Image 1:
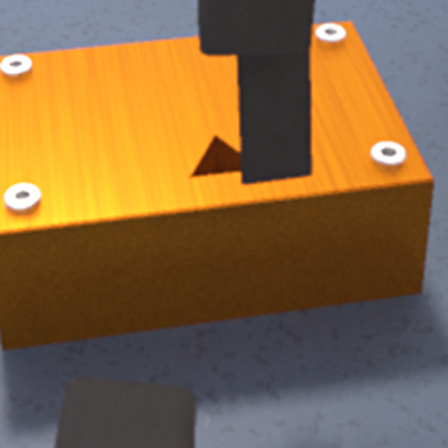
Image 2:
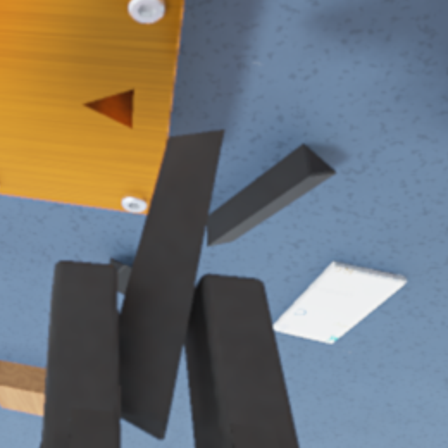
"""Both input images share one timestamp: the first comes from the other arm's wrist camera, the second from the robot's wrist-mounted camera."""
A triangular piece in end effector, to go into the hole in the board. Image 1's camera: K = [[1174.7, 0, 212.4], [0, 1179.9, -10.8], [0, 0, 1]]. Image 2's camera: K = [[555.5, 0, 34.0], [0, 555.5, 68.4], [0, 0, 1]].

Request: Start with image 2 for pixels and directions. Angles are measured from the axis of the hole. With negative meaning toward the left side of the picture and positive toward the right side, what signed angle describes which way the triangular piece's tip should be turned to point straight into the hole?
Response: -9°
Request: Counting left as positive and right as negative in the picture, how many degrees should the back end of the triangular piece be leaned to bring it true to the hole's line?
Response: -9°
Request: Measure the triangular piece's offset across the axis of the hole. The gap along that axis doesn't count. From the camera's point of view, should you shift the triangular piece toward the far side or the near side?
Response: The far side
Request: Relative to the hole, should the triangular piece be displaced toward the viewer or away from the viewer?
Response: Away from the viewer
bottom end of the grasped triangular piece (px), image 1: (272, 172)
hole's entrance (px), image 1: (222, 160)
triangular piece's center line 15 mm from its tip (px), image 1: (269, 73)
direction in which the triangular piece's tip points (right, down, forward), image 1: [0.04, 0.93, 0.37]
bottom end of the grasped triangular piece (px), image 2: (203, 142)
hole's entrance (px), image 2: (115, 107)
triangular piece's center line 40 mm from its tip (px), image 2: (146, 399)
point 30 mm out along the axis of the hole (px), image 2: (93, 256)
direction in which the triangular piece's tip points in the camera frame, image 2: [0.36, -0.67, 0.64]
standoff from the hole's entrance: 9 mm
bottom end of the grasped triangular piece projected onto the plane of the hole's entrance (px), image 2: (203, 100)
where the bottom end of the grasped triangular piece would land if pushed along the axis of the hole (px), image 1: (271, 224)
